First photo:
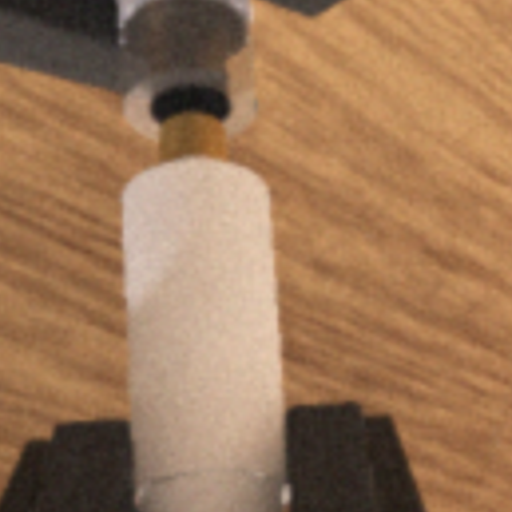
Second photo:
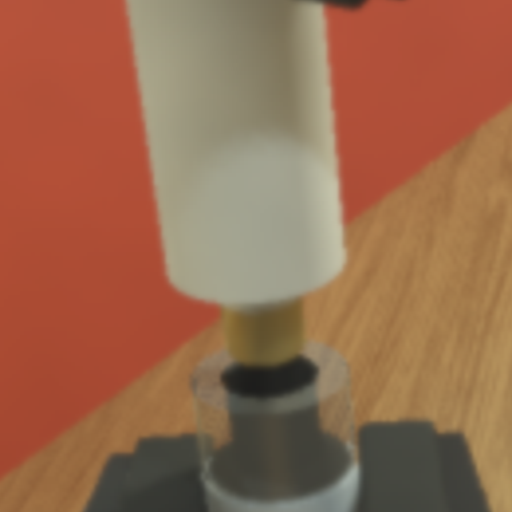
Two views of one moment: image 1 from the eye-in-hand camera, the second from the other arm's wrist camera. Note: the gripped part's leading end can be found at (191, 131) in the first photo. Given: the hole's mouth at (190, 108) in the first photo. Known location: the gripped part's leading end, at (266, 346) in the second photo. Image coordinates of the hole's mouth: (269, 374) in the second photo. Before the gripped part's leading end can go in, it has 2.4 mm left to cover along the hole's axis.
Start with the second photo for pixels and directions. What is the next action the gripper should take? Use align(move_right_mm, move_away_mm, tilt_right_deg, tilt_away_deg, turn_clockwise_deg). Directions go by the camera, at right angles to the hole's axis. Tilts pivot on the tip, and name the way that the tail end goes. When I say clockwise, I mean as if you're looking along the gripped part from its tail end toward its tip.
align(0.0, 0.0, 0, 0, 0)
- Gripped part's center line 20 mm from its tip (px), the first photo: (203, 335)
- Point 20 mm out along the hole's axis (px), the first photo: (201, 310)
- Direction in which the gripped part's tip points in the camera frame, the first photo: [-0.08, -0.95, 0.30]
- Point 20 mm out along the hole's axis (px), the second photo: (239, 121)
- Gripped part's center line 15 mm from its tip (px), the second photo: (244, 157)
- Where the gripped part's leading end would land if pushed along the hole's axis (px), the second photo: (269, 374)
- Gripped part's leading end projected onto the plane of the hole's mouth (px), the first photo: (190, 108)
